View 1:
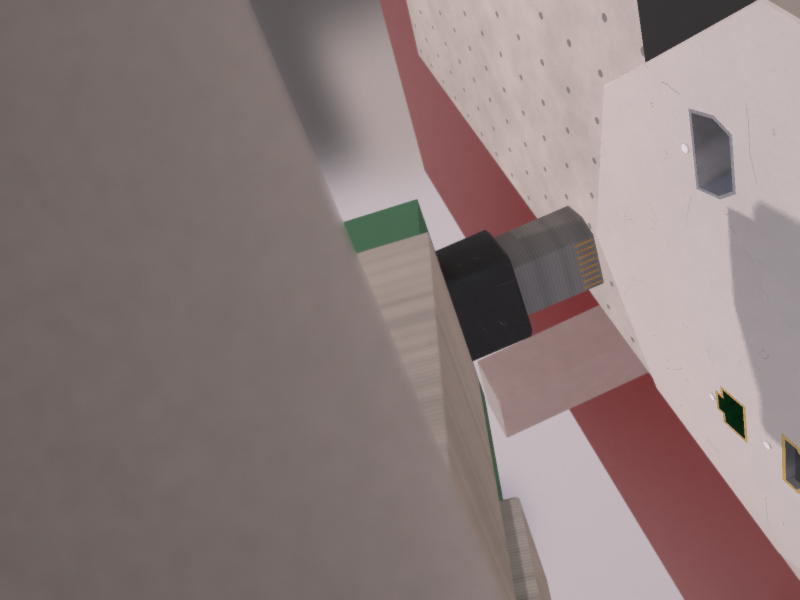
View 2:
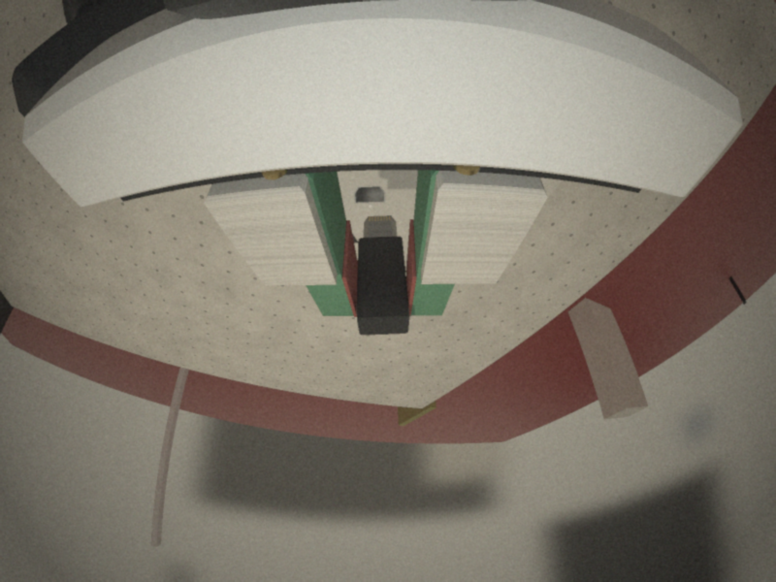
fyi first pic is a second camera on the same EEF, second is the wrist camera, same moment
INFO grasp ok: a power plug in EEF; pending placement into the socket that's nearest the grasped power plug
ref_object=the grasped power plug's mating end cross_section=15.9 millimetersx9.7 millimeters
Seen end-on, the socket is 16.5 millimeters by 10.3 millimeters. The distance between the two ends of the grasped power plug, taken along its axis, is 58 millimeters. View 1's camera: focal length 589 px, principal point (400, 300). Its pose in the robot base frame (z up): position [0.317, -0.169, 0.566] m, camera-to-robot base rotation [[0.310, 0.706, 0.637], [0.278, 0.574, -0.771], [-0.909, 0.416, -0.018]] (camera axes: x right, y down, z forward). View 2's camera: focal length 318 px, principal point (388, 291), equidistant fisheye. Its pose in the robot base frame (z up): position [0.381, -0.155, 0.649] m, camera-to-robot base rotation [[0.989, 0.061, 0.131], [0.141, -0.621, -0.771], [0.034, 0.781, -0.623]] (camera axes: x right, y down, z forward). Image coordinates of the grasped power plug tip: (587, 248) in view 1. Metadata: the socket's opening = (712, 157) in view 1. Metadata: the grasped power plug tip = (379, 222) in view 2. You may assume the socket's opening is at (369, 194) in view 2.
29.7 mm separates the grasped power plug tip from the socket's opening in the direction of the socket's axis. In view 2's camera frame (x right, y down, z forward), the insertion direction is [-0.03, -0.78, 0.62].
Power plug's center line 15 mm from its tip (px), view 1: (516, 279)
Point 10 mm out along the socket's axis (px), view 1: (666, 178)
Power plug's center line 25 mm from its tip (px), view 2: (381, 260)
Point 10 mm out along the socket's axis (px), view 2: (369, 204)
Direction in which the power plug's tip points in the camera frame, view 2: [-0.04, -0.81, 0.58]
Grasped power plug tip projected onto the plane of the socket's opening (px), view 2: (379, 190)
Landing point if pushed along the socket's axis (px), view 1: (724, 186)

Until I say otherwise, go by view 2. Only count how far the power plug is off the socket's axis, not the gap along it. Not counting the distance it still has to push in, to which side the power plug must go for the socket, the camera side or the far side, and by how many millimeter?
To the far side, 2.9 mm.

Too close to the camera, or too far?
Too close.

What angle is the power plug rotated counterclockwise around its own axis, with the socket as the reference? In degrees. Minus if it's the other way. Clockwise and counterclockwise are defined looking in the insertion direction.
0

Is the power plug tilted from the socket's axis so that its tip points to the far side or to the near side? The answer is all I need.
Near side

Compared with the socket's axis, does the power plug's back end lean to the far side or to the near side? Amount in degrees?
3° to the far side

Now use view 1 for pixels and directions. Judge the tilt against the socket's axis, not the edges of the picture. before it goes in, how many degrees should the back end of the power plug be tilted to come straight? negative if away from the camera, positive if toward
+3°

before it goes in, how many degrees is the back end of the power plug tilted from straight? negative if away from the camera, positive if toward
-3°
